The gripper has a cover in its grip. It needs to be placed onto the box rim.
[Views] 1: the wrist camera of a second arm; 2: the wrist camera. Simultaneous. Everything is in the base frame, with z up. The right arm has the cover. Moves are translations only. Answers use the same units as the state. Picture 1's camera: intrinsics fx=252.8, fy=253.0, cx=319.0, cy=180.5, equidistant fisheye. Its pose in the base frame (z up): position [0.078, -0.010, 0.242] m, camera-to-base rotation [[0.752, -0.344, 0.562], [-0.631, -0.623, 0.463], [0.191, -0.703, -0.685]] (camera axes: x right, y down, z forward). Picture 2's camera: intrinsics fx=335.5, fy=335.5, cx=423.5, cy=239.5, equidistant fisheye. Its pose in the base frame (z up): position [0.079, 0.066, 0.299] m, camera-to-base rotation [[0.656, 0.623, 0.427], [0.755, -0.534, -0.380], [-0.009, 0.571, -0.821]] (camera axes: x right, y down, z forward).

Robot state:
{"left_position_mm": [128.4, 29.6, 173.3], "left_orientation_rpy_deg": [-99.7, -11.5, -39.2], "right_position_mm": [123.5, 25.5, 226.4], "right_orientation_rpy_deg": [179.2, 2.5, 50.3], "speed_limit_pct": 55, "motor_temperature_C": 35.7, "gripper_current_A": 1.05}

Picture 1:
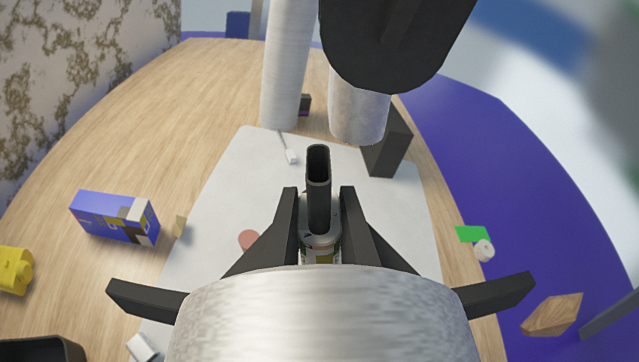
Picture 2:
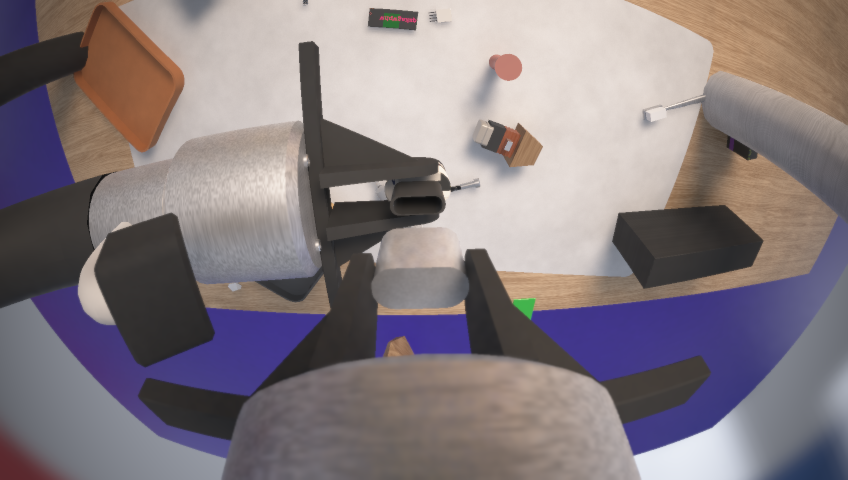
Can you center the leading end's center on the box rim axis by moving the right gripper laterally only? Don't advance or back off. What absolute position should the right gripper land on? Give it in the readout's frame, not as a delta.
[116.3, 30.9, 224.6]
